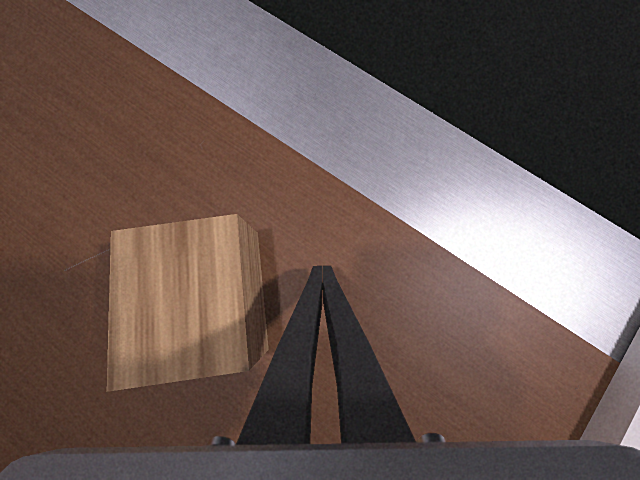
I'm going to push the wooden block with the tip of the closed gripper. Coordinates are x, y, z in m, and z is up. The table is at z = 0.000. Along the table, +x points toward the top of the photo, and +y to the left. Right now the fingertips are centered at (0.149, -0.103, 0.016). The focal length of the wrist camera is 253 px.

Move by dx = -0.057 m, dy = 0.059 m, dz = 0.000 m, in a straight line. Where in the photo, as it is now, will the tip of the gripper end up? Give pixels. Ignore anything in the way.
(212, 383)

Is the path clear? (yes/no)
no
